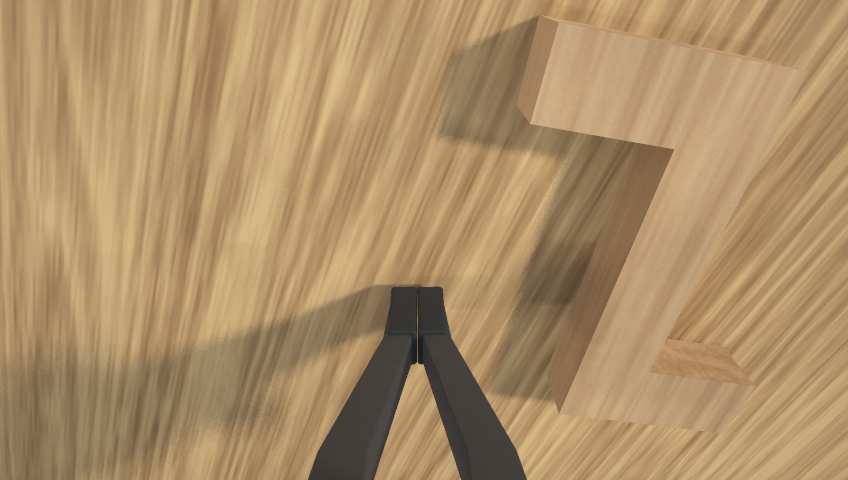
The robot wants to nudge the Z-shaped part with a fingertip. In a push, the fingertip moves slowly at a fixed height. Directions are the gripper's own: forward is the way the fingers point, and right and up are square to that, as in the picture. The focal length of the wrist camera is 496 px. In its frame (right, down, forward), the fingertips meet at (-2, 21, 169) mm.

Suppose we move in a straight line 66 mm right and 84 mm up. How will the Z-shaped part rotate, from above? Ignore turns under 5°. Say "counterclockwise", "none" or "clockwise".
clockwise
